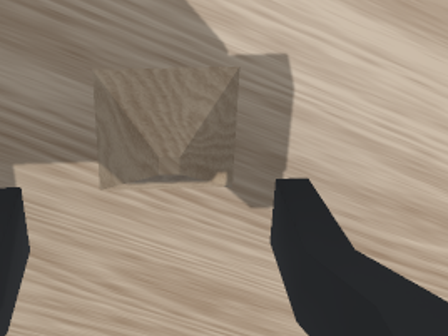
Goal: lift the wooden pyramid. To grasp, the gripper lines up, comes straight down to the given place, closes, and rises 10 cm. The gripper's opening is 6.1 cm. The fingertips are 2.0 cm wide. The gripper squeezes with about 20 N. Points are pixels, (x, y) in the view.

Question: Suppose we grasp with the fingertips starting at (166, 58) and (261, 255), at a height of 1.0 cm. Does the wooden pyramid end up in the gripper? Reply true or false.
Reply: false
